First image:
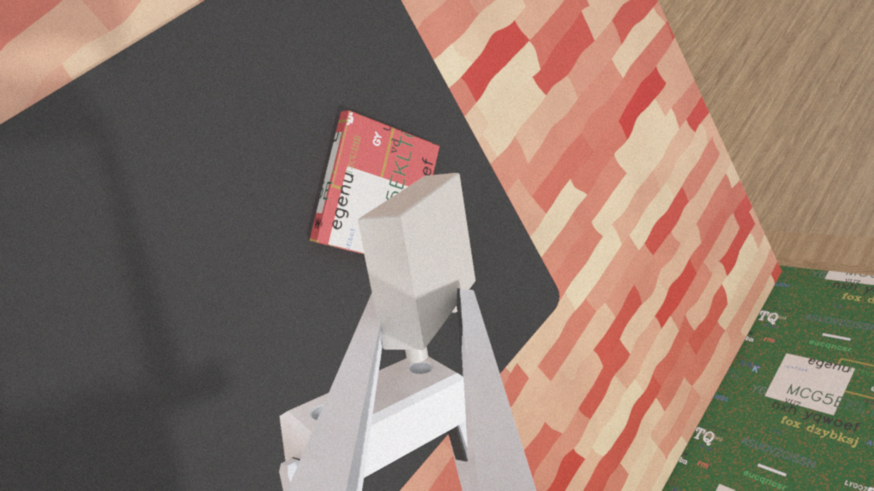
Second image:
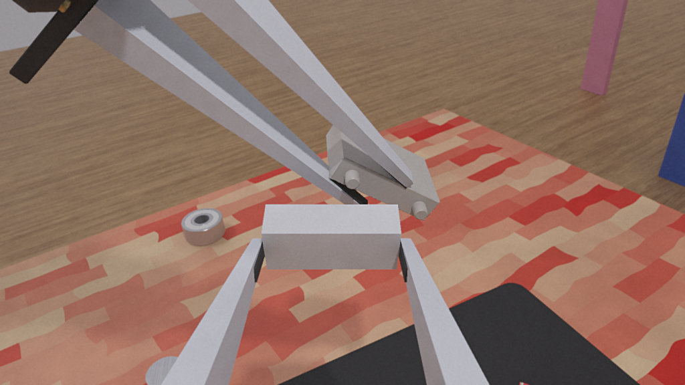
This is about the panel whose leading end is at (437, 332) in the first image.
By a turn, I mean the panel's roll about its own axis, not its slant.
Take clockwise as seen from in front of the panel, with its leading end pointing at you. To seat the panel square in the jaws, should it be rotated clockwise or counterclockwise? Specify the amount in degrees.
Clockwise, 19°

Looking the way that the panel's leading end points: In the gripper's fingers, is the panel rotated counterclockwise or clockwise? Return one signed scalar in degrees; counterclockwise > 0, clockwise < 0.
-19

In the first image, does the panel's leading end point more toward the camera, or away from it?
Away

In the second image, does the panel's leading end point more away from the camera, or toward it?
Toward

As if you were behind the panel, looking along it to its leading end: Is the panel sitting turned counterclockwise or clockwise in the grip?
Clockwise
